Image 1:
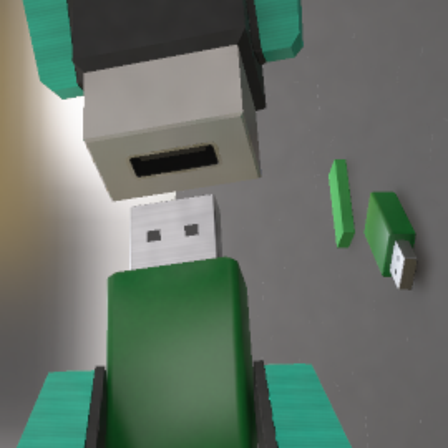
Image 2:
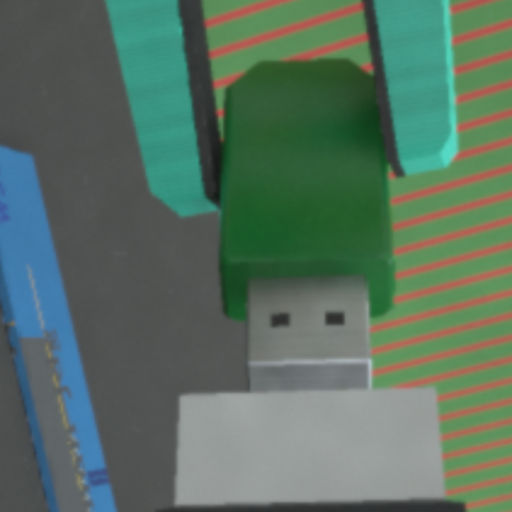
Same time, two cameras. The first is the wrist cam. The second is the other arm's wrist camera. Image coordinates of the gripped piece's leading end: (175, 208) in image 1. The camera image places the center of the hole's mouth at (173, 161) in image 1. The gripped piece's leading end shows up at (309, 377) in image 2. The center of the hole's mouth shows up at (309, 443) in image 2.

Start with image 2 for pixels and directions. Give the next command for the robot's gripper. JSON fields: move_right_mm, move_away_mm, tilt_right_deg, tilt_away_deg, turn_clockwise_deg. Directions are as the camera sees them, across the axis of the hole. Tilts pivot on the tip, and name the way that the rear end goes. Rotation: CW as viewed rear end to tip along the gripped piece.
{"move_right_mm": -0.1, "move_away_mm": -0.1, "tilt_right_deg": 0, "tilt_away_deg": 0, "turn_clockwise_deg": 0}

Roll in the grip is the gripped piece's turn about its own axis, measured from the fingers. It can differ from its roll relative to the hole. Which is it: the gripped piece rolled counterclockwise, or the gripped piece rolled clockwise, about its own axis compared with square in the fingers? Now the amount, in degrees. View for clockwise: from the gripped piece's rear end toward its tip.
counterclockwise, 11 deg

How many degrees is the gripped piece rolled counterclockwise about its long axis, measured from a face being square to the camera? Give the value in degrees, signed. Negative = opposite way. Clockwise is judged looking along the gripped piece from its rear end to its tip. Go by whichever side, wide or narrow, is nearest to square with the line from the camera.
-1
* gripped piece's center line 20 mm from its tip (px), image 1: (178, 332)
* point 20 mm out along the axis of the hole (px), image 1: (178, 278)
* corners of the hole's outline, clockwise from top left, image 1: (128, 158), (212, 143), (219, 164), (136, 177)
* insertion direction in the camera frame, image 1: [0.01, -0.82, 0.58]
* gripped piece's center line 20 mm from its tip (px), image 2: (306, 236)
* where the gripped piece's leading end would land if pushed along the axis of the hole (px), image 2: (310, 443)
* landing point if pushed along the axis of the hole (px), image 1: (173, 161)

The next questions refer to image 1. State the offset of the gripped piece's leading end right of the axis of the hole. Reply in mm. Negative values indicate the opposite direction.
0.0
